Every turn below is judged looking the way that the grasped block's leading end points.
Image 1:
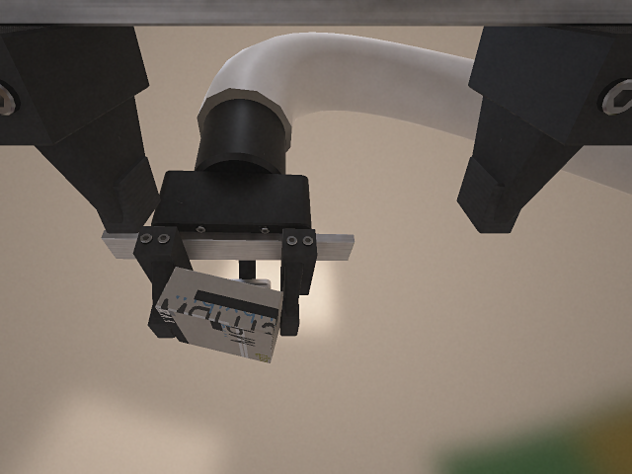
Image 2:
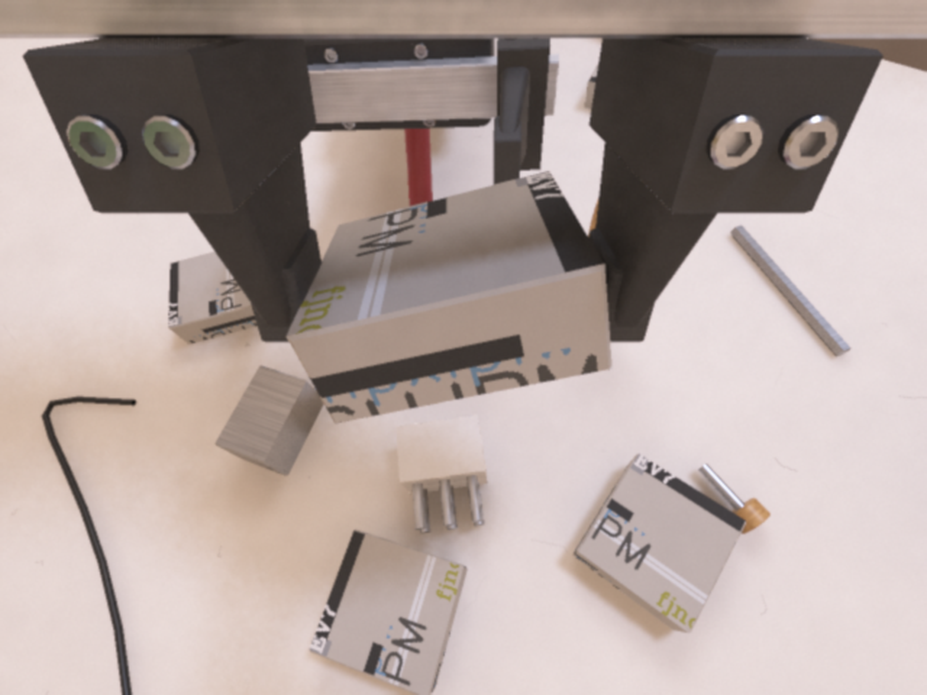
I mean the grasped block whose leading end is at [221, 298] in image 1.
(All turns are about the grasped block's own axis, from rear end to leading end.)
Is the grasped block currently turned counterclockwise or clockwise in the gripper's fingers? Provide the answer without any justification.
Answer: counterclockwise
